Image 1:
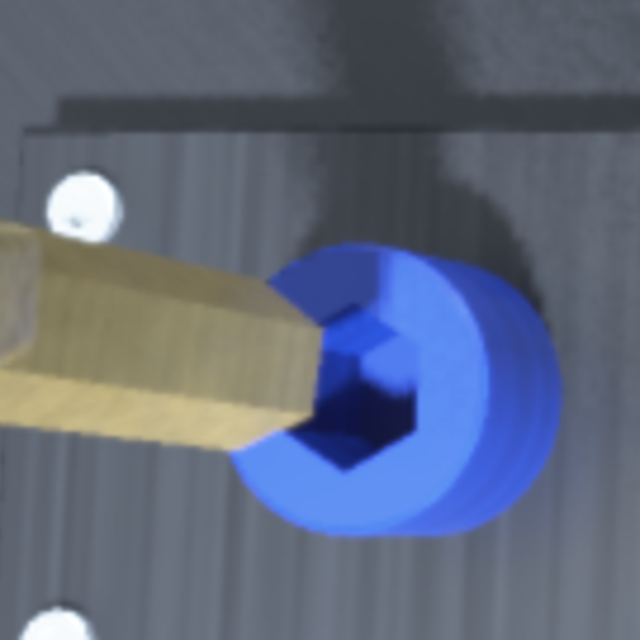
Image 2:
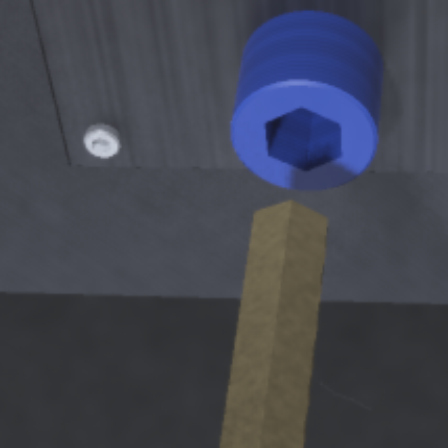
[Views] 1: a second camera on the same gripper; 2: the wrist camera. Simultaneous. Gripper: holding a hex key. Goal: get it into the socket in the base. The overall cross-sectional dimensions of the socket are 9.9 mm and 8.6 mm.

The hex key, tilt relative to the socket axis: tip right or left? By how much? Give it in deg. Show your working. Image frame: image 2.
Tip at [291, 225]
20 mm back along its center line: [272, 369]
If it were straight, that would be at [273, 366]
The difference has a component of 0.9 px left
At about 9.74 px/mm, that's 0.9 / 9.74 = 0.1 mm
Its back end leans asin(0.1 / 20) = 0° that way
=> 0 degrees
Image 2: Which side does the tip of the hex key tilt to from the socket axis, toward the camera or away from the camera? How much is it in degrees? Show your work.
Tip at [291, 225]
20 mm back along its center line: [272, 369]
If it were straight, that would be at [273, 366]
The difference has a component of 2.8 px away from the camera
At about 6.07 px/mm, that's 2.8 / 6.07 = 0.5 mm
Its back end leans asin(0.5 / 20) = 1° that way, so its tip points toward the camera
=> Toward, 1 degree
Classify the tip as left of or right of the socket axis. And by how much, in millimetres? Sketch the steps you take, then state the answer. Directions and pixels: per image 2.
Tip at [291, 225], socket at [303, 140]
Gap along the axis ≈ 12.9 mm
Pushed straight in, it lands at [301, 143]
Its miss has a component of 2.1 px left
Scale that way ≈ 8.78 px/mm
Offset = 2.1 / 8.78 = 0.2 mm
=> Left, 0.2 mm
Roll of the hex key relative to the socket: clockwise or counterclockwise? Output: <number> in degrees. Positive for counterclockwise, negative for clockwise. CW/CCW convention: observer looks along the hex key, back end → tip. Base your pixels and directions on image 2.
-5
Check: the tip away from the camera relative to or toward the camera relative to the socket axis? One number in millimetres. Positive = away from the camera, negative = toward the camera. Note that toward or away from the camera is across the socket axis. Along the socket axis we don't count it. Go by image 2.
+0.6
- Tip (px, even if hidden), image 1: [253, 366]
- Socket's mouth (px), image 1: [349, 387]
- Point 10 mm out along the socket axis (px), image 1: [271, 378]
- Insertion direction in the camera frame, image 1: [0.23, 0.12, 0.97]
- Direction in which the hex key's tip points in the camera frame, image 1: [0.22, 0.14, 0.96]
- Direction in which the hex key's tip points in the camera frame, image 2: [0.10, -0.84, 0.54]
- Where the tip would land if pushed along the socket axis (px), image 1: [354, 378]
